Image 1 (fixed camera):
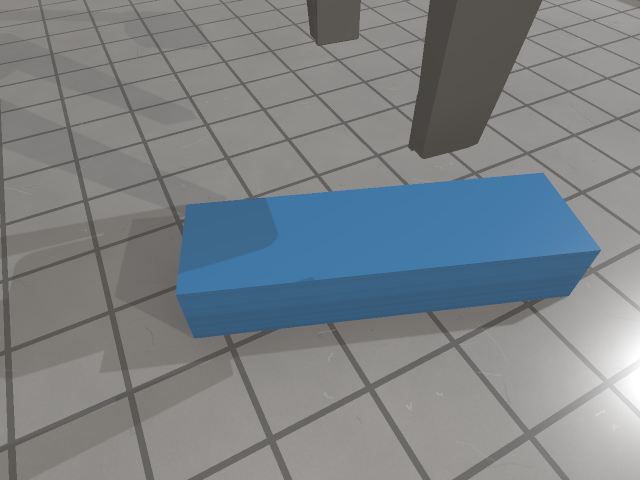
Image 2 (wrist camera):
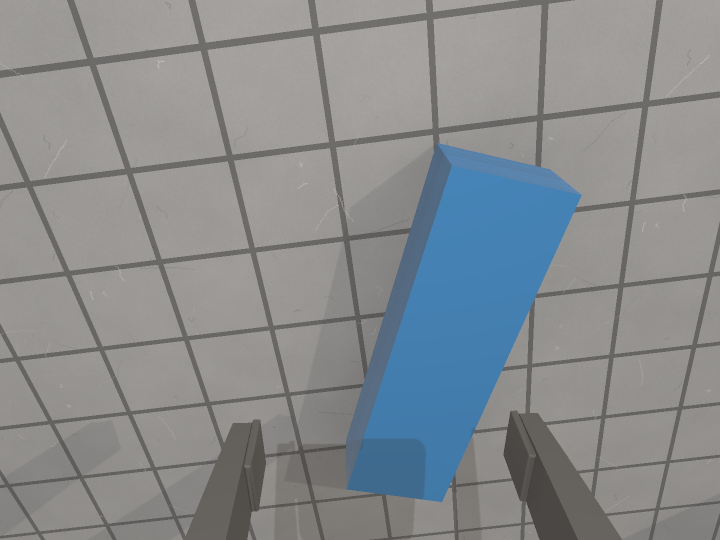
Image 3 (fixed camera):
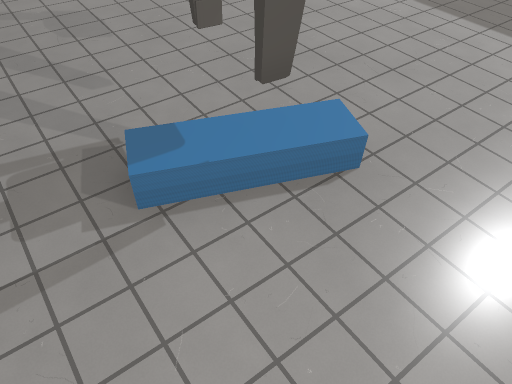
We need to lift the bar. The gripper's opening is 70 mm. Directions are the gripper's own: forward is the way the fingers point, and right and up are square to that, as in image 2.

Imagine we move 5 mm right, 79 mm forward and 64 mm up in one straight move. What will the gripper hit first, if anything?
The bar
